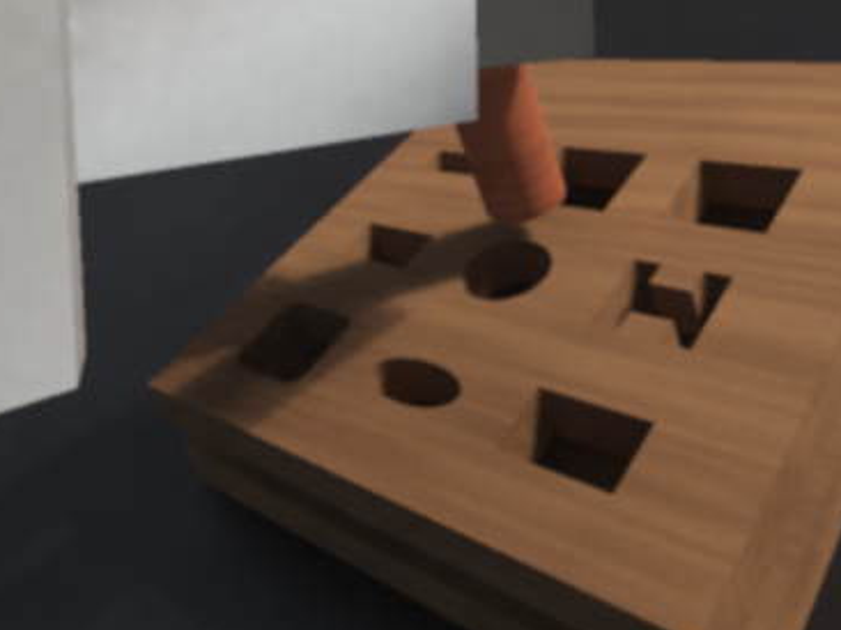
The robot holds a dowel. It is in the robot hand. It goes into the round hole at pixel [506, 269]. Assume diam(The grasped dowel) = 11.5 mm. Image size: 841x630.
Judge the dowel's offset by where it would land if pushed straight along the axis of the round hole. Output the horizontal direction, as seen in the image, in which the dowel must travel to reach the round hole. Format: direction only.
left
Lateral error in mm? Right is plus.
5.6 mm
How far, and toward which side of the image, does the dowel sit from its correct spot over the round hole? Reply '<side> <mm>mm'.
right 5.6mm
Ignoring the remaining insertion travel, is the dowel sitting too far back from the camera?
Yes.
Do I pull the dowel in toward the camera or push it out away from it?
Pull it in toward the camera, 6.6 mm.
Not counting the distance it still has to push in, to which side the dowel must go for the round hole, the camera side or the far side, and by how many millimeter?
To the camera side, 6.6 mm.
